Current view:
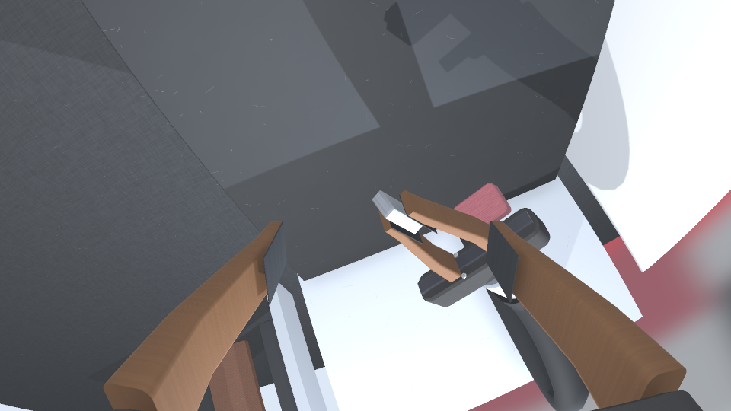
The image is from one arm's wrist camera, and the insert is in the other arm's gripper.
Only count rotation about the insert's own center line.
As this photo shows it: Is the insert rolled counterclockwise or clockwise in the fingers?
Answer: Counterclockwise

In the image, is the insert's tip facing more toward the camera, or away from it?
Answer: Toward

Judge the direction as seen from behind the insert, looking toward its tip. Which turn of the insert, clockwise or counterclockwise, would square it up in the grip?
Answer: Counterclockwise

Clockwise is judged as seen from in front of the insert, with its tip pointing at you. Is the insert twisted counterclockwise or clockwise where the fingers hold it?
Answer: Counterclockwise

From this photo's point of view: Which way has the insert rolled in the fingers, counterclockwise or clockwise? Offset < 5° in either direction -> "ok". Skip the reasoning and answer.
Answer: Counterclockwise
